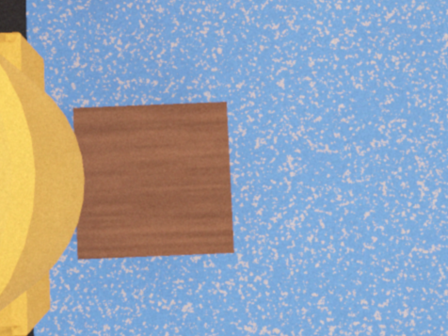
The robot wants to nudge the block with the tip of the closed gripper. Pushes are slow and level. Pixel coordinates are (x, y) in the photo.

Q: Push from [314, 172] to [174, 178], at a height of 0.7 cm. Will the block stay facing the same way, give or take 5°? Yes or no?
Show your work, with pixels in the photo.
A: In the photo, it goes mostly left.
The center of mass is at [153, 180].
The push's line passes through the center of mass.
Pushing left, through the center of mass, slides it with almost no turn.
Answer: Yes
